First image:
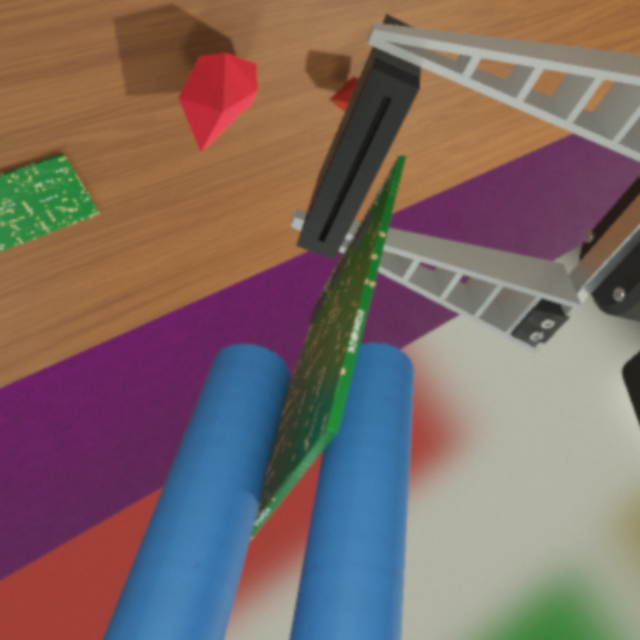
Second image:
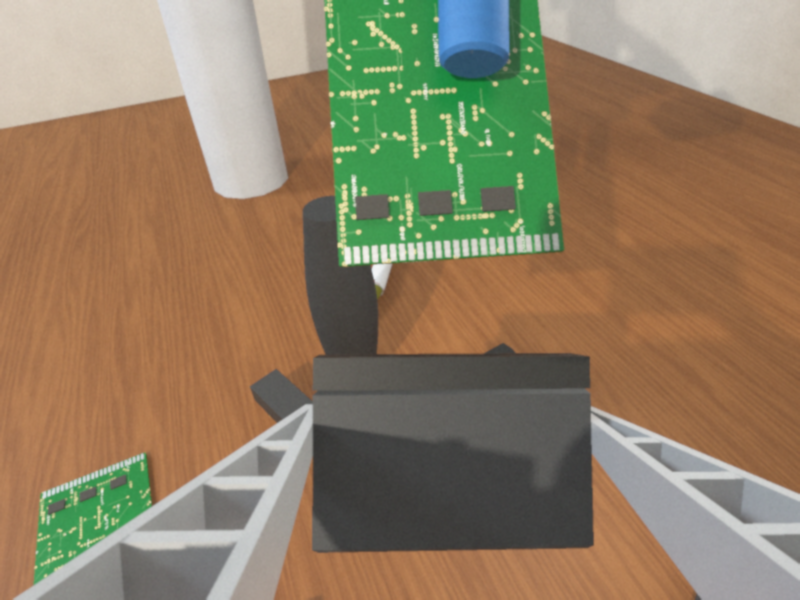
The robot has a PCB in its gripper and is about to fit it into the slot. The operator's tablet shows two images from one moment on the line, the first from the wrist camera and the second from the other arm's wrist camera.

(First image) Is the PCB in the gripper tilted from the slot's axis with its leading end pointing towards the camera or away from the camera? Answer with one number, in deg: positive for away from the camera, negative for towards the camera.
-3
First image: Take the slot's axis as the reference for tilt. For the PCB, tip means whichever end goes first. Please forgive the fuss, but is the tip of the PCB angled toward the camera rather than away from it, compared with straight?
Yes
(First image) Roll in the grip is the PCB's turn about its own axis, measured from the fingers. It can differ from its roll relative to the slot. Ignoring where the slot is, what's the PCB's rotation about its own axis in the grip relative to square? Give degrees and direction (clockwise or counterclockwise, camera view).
29° clockwise
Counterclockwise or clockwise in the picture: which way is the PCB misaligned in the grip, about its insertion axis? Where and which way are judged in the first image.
clockwise
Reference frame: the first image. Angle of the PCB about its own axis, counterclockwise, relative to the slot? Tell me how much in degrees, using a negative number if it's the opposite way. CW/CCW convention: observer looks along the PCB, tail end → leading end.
-1
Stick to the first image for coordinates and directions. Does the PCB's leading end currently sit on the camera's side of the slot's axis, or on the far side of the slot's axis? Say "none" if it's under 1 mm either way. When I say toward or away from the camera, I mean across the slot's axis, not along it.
none
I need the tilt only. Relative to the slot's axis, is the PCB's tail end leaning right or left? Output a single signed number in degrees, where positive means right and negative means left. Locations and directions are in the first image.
-4
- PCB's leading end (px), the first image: (359, 231)
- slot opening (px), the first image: (351, 176)
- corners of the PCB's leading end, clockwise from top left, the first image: (398, 154), (405, 157), (327, 292), (322, 290)
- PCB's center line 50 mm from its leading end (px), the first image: (302, 414)
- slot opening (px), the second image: (448, 355)
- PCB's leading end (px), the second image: (451, 259)
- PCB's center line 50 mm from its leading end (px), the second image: (434, 47)
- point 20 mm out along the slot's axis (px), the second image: (448, 268)
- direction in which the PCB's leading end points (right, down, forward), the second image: [0.07, 0.99, -0.11]
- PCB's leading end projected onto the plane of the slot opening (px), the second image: (452, 356)
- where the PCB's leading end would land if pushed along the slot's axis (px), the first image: (368, 182)
